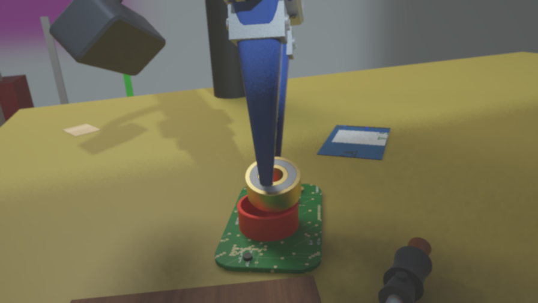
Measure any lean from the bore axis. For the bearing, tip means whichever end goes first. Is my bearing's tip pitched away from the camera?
Yes.

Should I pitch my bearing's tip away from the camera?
No.

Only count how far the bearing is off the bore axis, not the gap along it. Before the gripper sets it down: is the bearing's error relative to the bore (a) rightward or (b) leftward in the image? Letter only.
a
